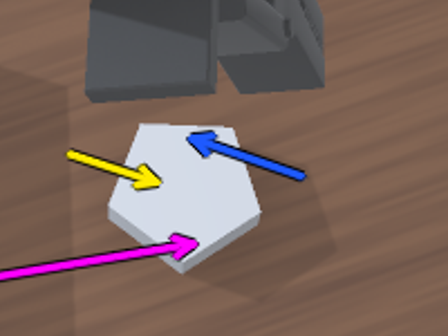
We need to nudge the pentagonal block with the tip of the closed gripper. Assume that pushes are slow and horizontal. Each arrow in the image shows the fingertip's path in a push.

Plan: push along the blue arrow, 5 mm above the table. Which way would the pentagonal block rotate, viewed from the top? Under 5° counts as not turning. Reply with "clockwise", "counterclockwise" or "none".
counterclockwise
